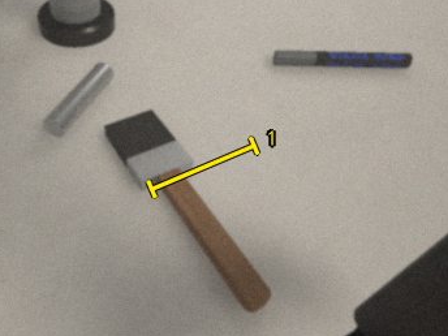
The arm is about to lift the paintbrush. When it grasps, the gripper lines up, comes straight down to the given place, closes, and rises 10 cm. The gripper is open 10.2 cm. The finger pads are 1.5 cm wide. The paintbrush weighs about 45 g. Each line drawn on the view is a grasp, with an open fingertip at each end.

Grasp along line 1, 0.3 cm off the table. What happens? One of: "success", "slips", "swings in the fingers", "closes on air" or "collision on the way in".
collision on the way in
